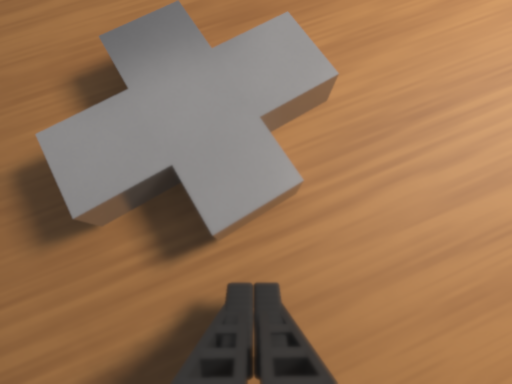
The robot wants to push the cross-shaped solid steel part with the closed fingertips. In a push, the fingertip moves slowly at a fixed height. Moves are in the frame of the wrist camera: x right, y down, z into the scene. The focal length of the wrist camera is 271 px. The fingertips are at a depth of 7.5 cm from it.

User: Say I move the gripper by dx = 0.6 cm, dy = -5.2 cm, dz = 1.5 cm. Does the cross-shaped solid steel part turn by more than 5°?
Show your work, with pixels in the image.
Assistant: The push goes from [253, 296] to [273, 121].
In the image, it goes mostly up.
The center of mass is at [197, 115].
The push's line passes right of the center of mass.
Pushing up, right of the center of mass, turns it counterclockwise.
Answer: Yes

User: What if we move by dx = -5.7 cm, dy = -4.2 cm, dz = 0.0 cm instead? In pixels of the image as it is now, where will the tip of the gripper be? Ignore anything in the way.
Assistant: [49, 145]

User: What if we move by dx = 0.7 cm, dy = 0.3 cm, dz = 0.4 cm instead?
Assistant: [276, 300]

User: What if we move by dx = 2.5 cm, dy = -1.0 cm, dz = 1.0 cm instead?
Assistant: [331, 253]
